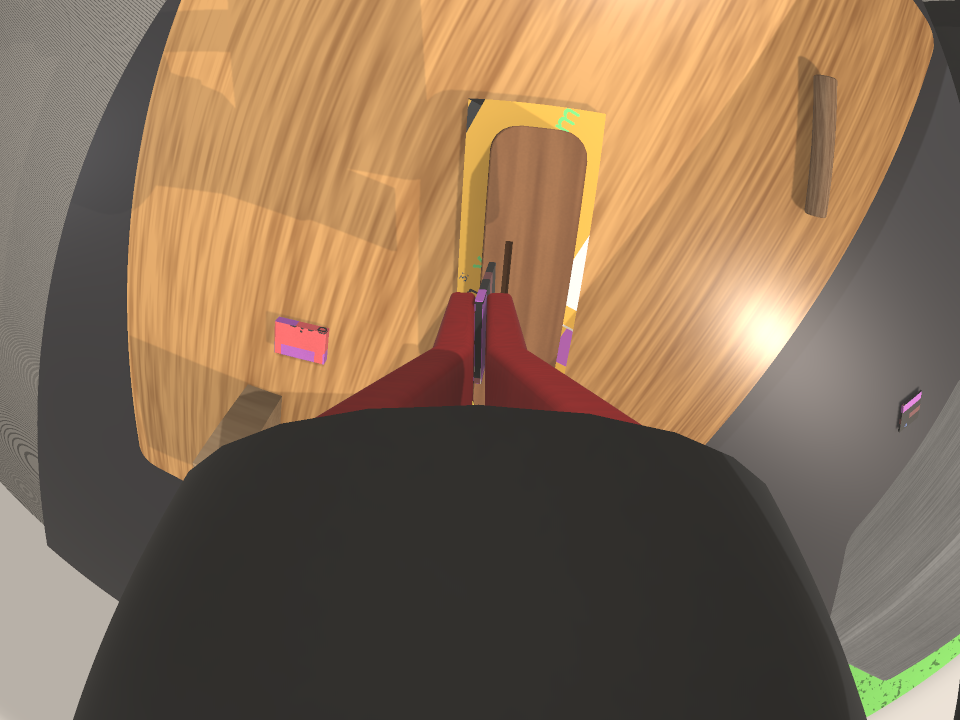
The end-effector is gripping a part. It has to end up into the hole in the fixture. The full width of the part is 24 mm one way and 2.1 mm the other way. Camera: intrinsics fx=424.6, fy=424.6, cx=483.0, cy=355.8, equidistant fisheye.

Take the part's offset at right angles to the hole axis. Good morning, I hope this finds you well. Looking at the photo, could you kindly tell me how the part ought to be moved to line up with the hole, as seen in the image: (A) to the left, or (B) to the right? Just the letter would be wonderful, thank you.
B

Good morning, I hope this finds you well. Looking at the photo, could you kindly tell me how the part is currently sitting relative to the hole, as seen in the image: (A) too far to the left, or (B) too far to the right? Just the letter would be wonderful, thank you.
A

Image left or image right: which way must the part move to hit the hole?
Image right

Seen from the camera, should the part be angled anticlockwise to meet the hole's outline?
No

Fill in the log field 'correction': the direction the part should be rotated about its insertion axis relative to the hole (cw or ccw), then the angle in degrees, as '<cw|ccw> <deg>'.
cw 3

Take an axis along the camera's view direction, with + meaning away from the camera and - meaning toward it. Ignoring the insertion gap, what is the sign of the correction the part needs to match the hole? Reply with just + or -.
-

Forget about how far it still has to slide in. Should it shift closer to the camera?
Yes

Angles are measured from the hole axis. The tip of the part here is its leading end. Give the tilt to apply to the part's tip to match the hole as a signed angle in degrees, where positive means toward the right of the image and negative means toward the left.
-7°

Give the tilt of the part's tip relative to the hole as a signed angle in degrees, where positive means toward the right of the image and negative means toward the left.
+7°
